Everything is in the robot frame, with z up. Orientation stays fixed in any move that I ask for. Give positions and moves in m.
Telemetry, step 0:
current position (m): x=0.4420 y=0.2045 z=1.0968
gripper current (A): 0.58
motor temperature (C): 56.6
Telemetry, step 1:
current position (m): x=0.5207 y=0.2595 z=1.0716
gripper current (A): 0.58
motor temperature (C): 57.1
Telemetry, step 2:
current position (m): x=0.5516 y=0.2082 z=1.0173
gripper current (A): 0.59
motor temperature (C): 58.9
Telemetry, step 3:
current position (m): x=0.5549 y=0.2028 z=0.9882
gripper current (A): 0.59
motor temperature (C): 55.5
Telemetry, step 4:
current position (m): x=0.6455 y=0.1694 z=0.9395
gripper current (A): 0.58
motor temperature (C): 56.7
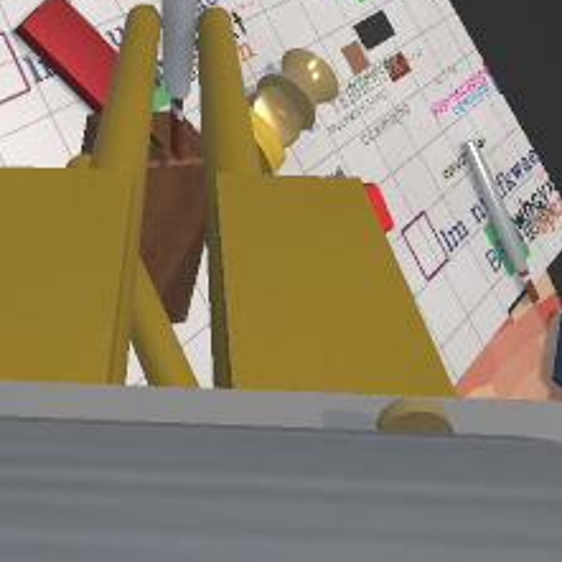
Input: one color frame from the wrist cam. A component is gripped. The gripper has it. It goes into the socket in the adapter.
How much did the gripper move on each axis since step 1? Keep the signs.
x=0.1248 y=-0.0901 z=-0.1321

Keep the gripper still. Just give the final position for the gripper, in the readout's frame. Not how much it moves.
x=0.6455 y=0.1694 z=0.9395
